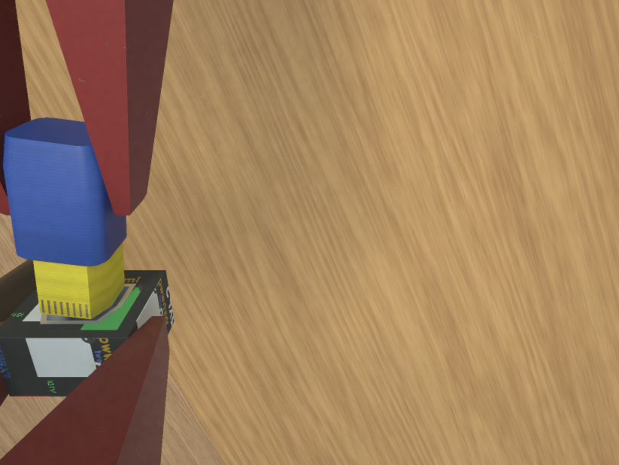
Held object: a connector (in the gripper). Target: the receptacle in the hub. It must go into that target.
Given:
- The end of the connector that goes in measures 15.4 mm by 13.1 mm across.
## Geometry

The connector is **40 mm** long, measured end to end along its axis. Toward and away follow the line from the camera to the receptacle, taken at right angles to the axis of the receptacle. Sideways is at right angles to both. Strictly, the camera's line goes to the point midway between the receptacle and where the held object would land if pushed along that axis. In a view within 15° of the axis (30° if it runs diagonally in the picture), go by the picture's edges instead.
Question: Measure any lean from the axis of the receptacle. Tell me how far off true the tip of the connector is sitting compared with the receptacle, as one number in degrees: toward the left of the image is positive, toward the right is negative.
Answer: 6.6°

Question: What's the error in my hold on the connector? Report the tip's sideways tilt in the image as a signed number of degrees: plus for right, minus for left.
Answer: -6.6°

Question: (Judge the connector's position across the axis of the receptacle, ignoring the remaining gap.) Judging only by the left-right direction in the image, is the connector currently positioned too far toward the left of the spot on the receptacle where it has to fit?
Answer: Yes

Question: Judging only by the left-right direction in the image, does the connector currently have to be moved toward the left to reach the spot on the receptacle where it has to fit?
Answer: No

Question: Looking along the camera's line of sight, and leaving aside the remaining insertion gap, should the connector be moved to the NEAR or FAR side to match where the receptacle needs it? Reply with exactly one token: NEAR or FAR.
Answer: FAR

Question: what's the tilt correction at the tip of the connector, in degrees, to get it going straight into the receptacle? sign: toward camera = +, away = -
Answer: +4.4°
